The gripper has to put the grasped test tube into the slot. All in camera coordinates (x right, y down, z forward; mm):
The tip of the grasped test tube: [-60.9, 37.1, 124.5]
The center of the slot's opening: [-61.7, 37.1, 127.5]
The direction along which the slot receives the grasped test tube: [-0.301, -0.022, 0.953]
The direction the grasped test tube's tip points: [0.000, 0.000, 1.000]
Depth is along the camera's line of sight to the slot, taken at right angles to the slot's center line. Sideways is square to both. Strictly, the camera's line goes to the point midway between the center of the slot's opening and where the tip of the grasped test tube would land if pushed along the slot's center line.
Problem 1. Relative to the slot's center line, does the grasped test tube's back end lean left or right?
left
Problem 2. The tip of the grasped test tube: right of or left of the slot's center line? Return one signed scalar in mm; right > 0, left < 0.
0
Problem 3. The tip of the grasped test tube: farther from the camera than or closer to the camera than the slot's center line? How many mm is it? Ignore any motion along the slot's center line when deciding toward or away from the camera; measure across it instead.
0 mm
